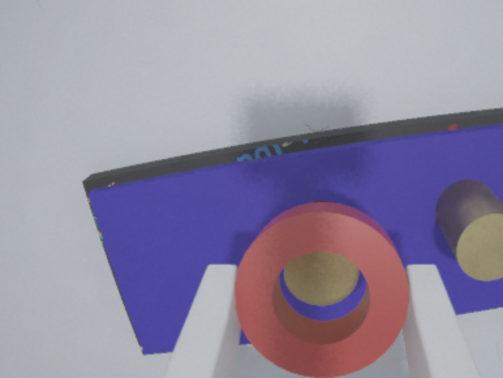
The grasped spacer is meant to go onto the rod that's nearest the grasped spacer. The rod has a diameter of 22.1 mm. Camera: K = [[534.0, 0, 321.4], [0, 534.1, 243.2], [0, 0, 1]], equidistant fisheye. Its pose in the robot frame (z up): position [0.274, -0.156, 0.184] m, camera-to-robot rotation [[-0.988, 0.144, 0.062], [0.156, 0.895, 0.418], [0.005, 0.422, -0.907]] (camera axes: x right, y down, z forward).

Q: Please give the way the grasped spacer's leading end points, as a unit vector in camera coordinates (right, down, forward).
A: [0.04, -0.22, 0.97]

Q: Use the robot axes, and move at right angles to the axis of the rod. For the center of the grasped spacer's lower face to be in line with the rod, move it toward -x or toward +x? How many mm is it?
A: +x, 1 mm

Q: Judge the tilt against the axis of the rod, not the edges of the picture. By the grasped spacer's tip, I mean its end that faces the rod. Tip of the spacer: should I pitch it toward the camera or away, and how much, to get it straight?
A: Toward, 12.2°

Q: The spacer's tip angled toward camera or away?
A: away

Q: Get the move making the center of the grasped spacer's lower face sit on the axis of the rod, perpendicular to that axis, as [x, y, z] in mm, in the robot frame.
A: [1.5, 6.4, 0.0]

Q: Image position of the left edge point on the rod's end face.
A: (283, 273)

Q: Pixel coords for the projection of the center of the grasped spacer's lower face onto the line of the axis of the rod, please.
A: (321, 301)

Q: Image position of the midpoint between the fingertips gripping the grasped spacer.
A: (321, 290)

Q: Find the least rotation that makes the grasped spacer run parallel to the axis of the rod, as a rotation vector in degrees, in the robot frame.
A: [-12, 0, 0]

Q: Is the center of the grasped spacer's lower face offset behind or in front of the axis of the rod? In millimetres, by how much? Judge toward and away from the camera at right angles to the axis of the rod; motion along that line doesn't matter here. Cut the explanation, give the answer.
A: In front, 7 mm

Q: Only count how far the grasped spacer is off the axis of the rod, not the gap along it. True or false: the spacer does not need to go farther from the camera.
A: False

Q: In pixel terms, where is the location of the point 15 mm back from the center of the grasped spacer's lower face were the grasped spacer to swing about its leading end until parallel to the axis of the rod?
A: (323, 310)

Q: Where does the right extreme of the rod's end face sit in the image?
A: (358, 273)

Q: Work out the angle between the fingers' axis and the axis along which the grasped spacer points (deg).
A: 26.3°

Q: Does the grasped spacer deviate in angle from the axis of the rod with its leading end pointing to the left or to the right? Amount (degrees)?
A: Right, 2.2°

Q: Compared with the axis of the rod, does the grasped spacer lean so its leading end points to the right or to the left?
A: Right

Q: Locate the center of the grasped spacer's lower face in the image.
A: (323, 279)

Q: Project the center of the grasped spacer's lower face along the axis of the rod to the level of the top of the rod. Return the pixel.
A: (322, 253)

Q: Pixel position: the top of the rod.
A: (321, 273)

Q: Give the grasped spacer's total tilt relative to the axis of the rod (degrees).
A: 12.4°
